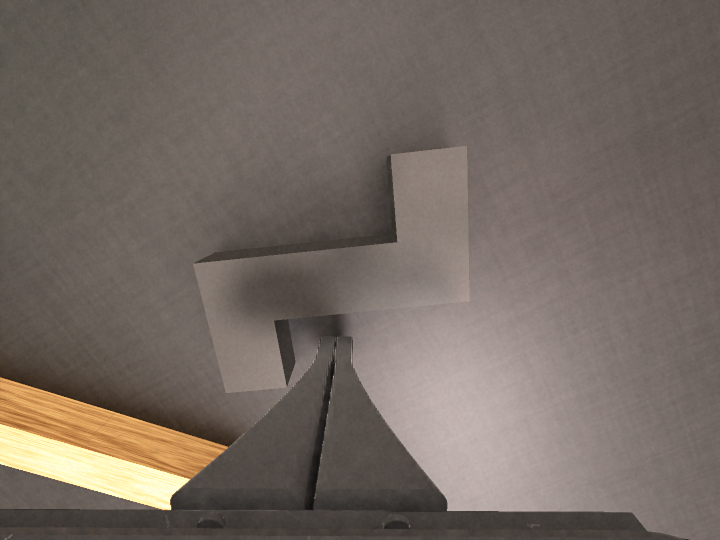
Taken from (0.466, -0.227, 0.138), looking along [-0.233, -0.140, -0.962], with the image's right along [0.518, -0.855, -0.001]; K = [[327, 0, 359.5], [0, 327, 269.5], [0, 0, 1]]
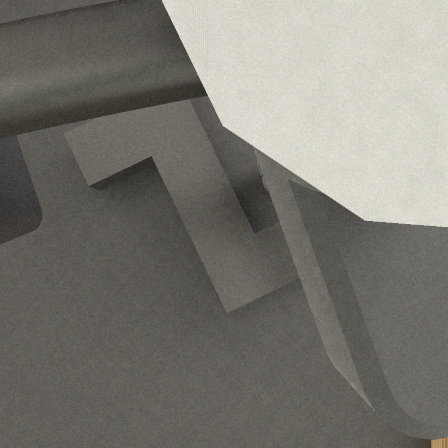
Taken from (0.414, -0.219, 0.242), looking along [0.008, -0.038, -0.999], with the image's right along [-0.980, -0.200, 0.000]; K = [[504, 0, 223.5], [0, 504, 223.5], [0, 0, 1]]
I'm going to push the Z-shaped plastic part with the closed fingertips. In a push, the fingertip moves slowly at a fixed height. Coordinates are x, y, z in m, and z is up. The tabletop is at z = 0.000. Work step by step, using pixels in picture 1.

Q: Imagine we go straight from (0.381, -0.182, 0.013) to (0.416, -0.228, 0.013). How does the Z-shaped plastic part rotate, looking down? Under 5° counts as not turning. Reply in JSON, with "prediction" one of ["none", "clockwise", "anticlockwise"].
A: Center of mass: (335, 275)
Path: (157, 301) to (296, 287)
Looking along the push, its line passes 0.002 m right of the center of mass.
That leaves almost no lever to turn it.
Answer: {"prediction": "none"}
